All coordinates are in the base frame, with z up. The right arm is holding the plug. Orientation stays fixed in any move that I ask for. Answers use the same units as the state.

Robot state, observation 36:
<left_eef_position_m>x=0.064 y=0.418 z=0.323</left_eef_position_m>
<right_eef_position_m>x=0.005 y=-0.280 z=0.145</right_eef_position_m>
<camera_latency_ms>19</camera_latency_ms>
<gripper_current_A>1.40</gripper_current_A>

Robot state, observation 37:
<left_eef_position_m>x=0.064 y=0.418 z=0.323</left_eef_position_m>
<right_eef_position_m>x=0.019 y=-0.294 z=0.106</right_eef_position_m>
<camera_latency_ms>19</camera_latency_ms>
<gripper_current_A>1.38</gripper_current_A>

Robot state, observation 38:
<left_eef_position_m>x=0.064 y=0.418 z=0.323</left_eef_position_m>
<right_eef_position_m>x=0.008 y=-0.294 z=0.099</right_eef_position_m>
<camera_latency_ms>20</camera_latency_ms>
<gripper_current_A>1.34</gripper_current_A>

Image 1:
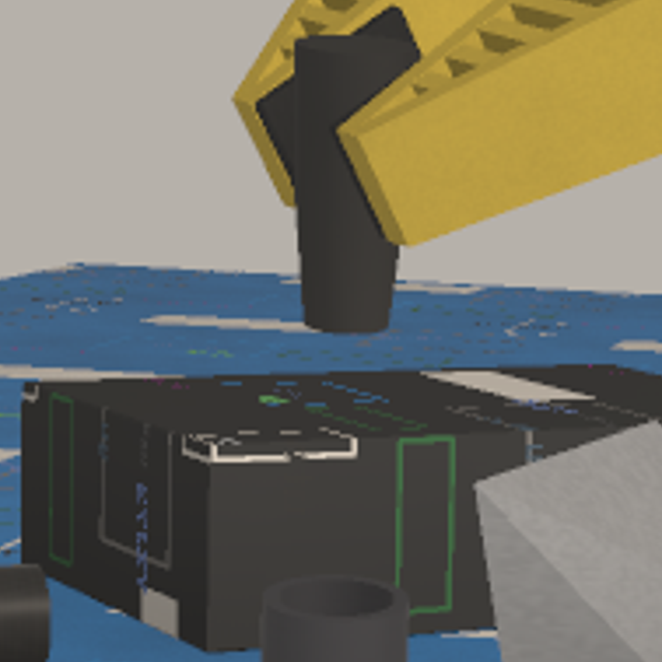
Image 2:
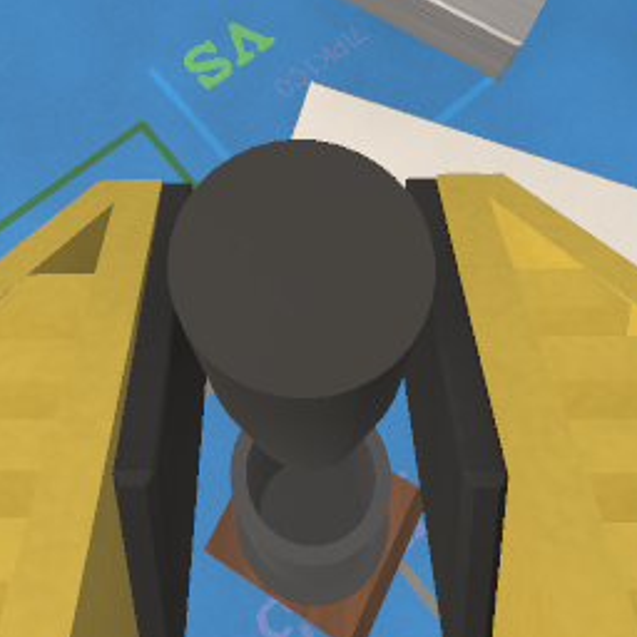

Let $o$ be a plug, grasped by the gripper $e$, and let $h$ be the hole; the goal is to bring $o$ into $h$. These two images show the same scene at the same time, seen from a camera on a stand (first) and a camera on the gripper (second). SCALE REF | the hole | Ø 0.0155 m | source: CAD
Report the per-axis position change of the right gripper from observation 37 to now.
x=-0.011 y=0.000 z=-0.007
